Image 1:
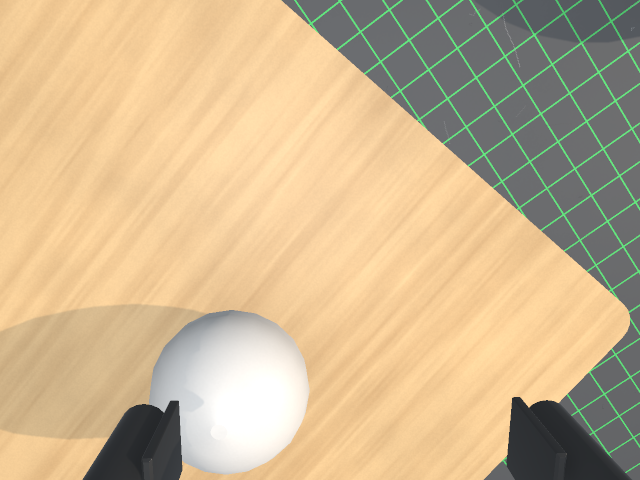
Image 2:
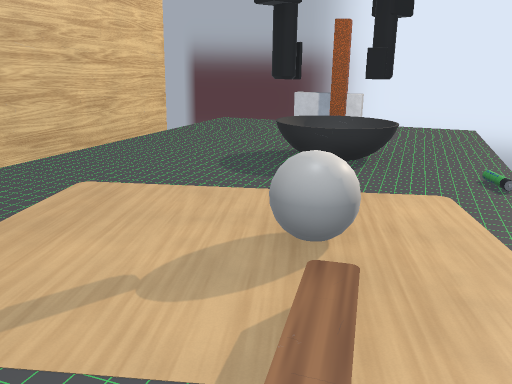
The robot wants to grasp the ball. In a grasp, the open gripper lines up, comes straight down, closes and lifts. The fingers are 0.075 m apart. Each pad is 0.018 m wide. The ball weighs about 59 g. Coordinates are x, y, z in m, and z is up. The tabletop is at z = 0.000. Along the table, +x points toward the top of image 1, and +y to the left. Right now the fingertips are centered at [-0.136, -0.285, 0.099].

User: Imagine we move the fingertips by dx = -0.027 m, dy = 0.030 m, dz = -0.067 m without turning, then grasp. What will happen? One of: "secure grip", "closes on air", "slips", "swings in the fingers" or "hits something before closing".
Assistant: secure grip

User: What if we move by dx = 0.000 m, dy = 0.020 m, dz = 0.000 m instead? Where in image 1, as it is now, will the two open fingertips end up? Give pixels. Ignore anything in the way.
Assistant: [91, 435] and [422, 431]

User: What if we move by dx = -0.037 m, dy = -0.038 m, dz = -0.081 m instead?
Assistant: [330, 403] and [518, 401]
